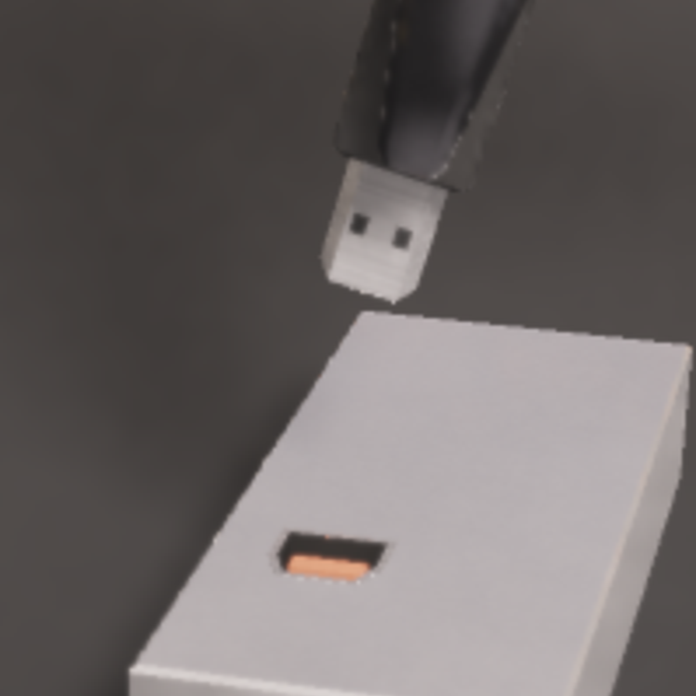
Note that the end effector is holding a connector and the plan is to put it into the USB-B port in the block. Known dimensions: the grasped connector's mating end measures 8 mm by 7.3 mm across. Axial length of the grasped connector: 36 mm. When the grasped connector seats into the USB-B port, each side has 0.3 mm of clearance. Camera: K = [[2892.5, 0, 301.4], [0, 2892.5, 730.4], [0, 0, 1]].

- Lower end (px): (368, 271)
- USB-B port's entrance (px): (328, 556)
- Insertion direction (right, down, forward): [-0.02, 0.88, 0.48]
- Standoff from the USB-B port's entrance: 24.8 mm
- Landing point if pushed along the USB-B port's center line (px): (359, 552)

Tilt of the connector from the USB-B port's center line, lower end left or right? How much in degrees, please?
Left, 14 deg

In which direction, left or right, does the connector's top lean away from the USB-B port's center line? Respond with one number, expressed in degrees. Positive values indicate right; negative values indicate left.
+14

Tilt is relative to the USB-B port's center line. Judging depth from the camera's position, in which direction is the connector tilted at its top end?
Toward the camera's position

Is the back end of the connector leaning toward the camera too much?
Yes
